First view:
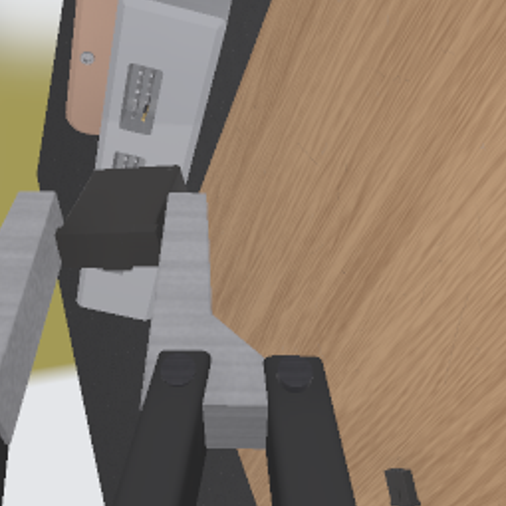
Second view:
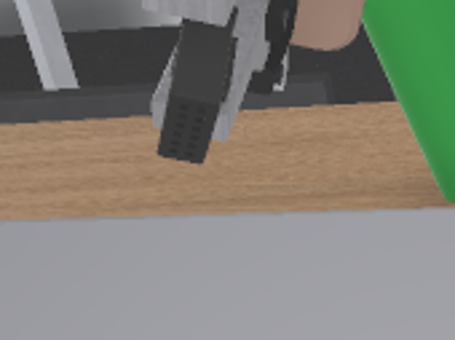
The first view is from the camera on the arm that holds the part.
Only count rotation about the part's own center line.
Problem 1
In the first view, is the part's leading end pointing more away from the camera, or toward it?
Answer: away
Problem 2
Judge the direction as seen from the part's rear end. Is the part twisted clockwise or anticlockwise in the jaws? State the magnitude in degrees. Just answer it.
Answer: 11 degrees anticlockwise
